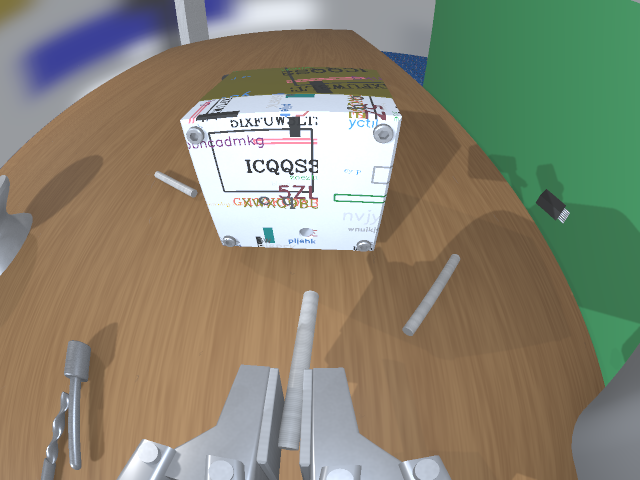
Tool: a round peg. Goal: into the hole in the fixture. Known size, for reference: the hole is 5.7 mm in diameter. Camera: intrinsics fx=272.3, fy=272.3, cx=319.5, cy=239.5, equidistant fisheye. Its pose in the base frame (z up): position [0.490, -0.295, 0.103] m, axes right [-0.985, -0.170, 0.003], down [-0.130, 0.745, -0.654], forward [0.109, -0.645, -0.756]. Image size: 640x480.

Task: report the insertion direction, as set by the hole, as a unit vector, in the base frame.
[0.13, -0.99, 0.00]
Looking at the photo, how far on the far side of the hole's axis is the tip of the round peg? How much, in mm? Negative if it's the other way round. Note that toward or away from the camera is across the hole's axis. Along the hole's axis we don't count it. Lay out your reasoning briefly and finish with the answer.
Tip at [311, 295], hole at [306, 233]
Gap along the axis ≈ 32.5 mm
Pushed straight in, it lands at [316, 225]
Its miss has a component of 8.6 px nearer to the camera
Scale that way ≈ 1.64 px/mm
Offset = 8.6 / 1.64 = 5.2 mm
So: -5.2
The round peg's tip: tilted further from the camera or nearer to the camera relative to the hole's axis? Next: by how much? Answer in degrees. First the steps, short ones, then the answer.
If it were straight, the round peg would be seen about 61° from end-on
It's seen about 50° from end-on
Its rear end leans 61 - 50 = 11° nearer to the camera, so its tip points further from the camera
So: Further, 11°
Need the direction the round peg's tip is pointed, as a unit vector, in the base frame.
[0.07, -0.98, -0.19]
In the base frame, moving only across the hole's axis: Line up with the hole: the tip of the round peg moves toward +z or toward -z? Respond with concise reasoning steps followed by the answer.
Move to the right ≈ -3.6 mm, along [-0.99, -0.13, -0.08]
Move further from the camera ≈ 5.2 mm, along [0.08, 0.01, -1.00]
z: -3.6 × -0.08 + 5.2 × -1.0 = -4.9 mm
So: -z
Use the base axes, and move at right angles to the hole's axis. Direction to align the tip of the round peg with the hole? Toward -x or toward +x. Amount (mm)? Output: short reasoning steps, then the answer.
Move to the right ≈ -3.6 mm, along [-0.99, -0.13, -0.08]
Move further from the camera ≈ 5.2 mm, along [0.08, 0.01, -1.00]
x: -3.6 × -0.99 + 5.2 × 0.08 = 4.0 mm
So: +x, 4.0 mm
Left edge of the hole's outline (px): [299, 232]
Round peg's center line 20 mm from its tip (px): [303, 347]
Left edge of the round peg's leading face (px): [303, 294]
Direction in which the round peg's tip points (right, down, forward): [0.09, -0.61, 0.79]
